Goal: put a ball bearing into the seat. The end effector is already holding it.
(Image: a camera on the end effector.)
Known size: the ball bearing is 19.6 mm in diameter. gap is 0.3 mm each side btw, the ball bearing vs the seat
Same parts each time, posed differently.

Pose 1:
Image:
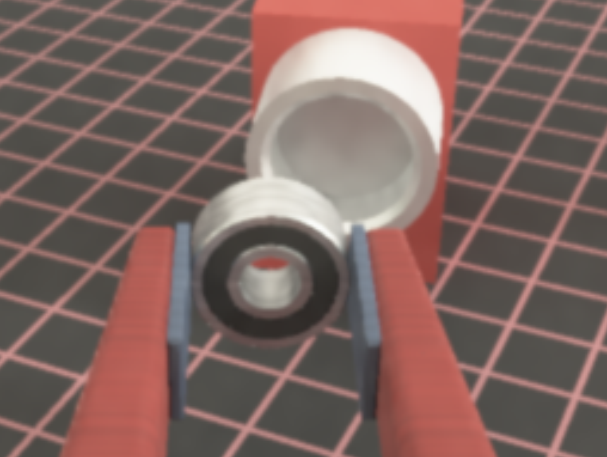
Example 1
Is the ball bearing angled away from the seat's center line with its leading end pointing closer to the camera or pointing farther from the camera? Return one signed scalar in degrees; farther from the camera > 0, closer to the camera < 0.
2.4
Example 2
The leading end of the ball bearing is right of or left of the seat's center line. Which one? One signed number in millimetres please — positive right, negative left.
-6.8
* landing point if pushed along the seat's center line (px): (292, 157)

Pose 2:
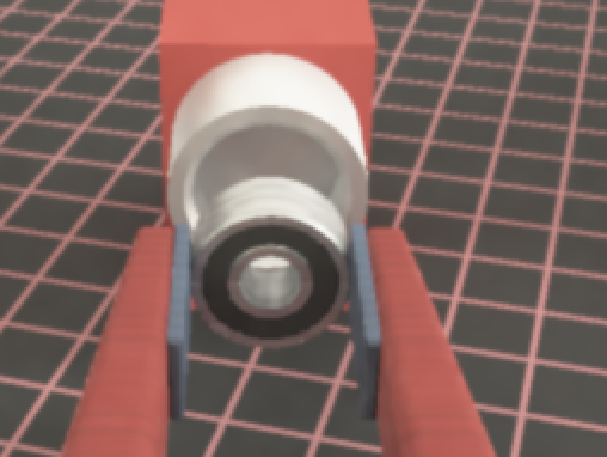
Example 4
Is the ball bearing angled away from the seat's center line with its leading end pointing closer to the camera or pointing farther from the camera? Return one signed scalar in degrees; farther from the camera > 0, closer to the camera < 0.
0.0
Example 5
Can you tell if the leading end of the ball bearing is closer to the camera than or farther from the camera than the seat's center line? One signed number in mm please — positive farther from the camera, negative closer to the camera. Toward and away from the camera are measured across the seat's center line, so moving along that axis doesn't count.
0.0
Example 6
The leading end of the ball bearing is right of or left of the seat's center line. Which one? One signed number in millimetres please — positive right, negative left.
0.0
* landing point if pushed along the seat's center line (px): (267, 196)

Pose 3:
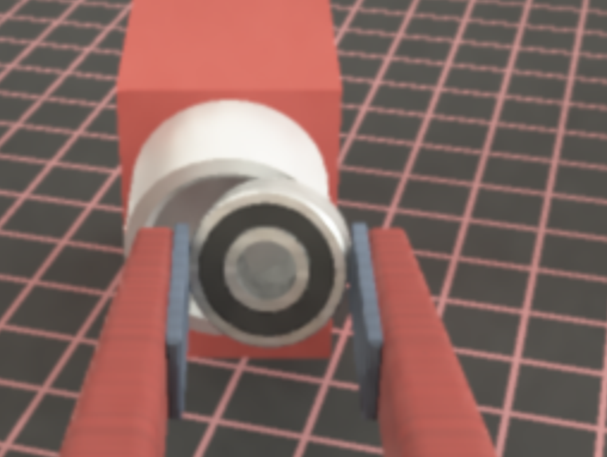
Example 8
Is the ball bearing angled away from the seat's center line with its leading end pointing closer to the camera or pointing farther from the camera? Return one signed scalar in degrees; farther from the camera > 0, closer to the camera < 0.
18.6
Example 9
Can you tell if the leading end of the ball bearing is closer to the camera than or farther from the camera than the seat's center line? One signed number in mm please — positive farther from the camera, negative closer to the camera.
-1.5
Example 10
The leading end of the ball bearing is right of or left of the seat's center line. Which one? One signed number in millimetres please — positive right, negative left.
5.8
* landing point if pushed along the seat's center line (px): (273, 239)

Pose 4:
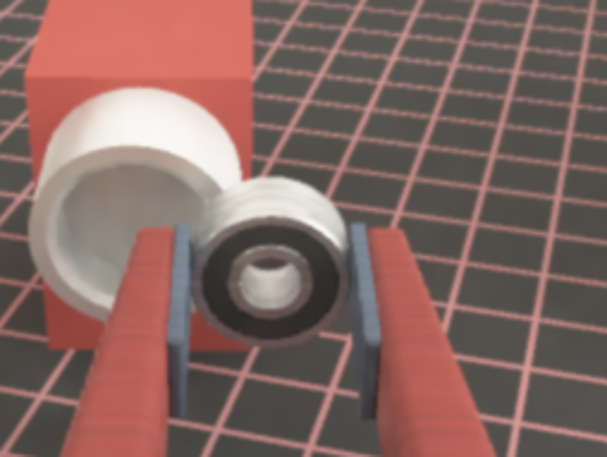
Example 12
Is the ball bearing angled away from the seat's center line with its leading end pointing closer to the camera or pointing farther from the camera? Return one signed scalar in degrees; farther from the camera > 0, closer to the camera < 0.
0.0
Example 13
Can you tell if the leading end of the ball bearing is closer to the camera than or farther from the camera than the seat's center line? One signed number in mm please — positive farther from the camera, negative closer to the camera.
-1.2
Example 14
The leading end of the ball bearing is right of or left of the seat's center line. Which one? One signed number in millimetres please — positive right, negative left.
17.1
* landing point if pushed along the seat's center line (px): (268, 238)

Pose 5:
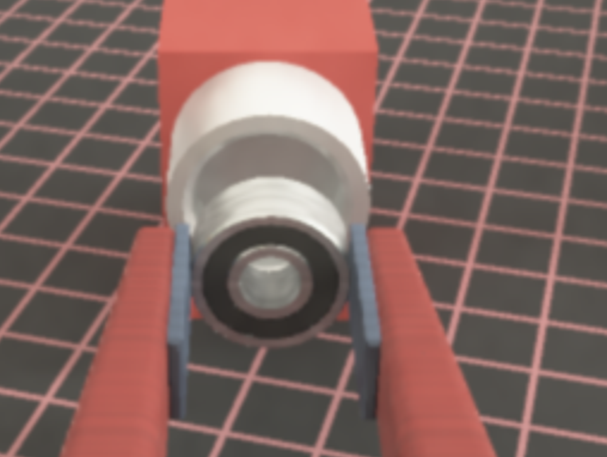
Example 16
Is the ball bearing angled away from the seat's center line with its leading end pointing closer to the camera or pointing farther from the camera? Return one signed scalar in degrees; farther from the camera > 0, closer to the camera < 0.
0.0
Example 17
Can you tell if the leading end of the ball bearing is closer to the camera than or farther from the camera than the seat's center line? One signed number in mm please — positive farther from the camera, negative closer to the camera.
0.0
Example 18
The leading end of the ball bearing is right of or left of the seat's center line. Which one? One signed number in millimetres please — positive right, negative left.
0.0
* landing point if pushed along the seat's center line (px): (267, 206)

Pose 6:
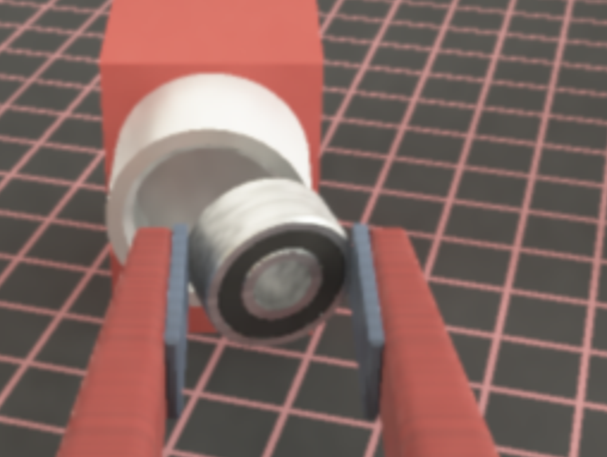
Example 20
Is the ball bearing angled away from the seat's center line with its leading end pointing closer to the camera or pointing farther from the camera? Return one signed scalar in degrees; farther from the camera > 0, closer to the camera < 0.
-5.9
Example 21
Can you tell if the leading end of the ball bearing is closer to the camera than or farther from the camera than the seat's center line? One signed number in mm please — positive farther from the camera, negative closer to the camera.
-0.5
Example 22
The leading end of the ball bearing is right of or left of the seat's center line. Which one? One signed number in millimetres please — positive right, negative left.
6.2
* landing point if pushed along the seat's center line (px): (257, 218)

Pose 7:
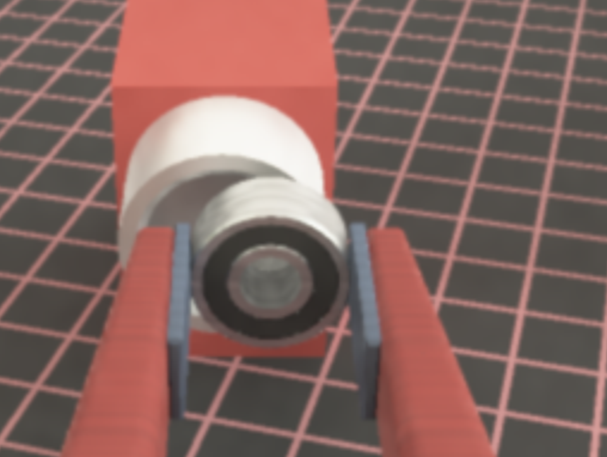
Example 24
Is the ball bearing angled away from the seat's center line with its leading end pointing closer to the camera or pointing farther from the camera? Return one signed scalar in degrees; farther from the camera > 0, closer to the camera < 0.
0.0
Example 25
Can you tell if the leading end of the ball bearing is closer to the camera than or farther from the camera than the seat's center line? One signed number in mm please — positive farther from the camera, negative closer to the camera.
-1.7
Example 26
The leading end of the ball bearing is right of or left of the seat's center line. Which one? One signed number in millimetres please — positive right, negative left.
5.9
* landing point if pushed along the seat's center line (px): (268, 235)

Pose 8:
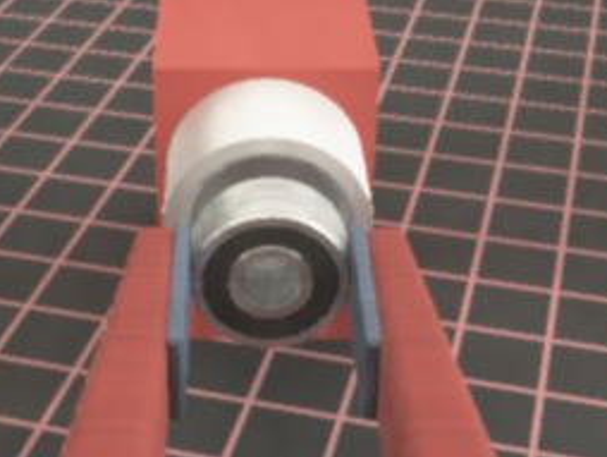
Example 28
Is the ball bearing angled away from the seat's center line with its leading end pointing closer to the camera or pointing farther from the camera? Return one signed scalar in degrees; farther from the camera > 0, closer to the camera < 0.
0.1
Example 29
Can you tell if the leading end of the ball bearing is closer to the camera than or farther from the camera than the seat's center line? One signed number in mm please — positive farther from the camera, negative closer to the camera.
0.0
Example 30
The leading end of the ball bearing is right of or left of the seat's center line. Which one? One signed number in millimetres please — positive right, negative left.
0.0
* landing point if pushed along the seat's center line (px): (268, 230)
